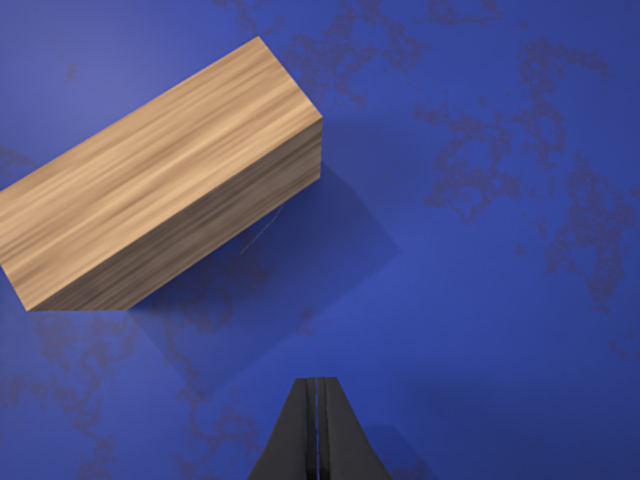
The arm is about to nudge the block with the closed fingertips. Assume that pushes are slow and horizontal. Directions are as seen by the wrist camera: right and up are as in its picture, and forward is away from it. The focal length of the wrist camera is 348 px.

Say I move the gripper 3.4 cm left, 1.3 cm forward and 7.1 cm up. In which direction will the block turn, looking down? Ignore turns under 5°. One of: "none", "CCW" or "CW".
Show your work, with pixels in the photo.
The push goes from (316, 384) to (201, 124).
In the photo, it goes mostly up.
The center of mass is at (183, 190). Projected to the push's height, it's at (175, 182).
The push's line passes right of the center of mass.
Pushing up, right of the center of mass, turns it counterclockwise.
Answer: CCW
